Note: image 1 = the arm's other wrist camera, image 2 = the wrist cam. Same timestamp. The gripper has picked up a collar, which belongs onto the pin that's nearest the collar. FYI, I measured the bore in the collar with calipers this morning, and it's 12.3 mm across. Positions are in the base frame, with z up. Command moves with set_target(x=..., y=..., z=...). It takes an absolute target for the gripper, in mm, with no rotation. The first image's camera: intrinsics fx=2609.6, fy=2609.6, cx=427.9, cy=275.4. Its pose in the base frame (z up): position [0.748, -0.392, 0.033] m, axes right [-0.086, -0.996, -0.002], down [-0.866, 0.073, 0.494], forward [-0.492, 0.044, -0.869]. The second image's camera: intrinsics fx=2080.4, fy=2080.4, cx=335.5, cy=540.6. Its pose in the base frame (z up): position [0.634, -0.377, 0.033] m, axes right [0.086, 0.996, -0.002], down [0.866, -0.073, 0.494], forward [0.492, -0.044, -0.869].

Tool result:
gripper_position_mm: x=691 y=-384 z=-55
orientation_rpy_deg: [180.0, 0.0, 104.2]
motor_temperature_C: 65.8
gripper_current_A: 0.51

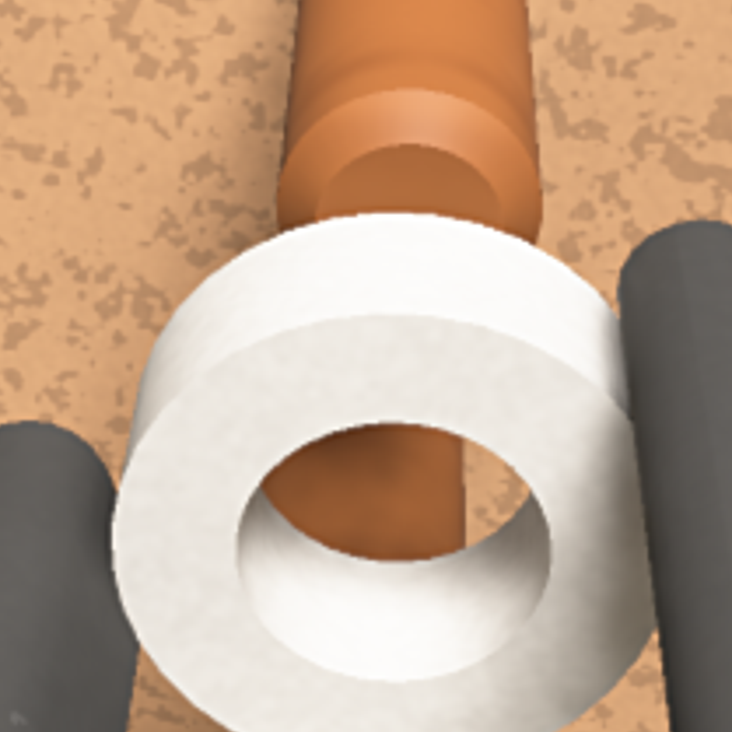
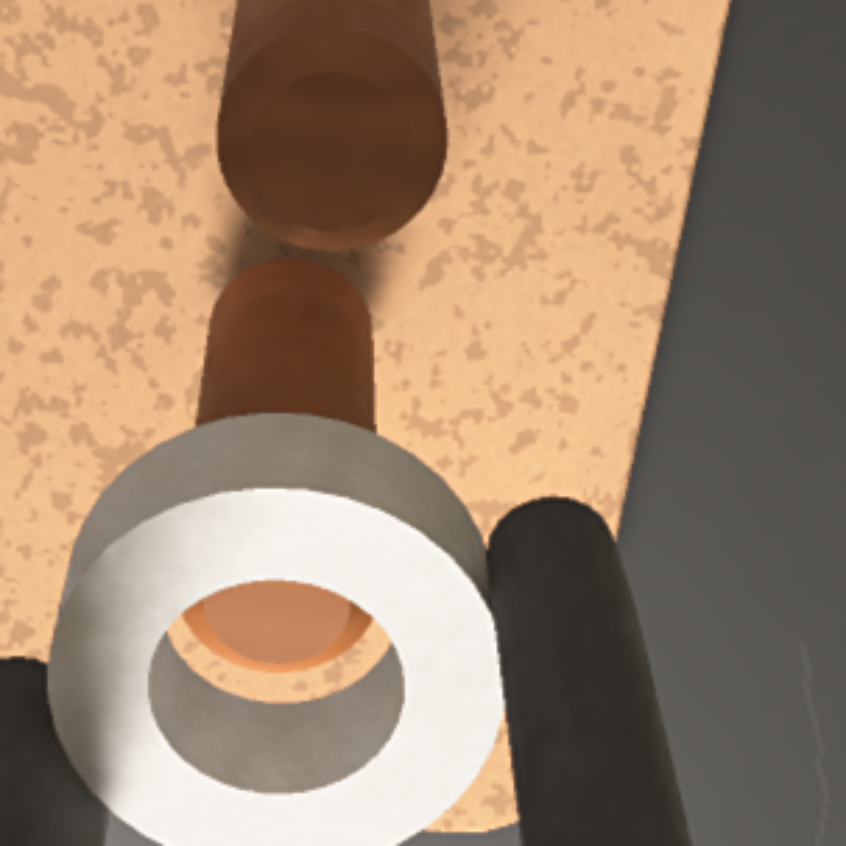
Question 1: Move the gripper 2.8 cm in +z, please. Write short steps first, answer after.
Now at x=691 y=-384 z=-55
Move by x=0 y=0 z=28
x: 691 + 0 = 691
y: -384 + 0 = -384
z: -55 + 28 = -27
=> set_target(x=691, y=-384, z=-27)
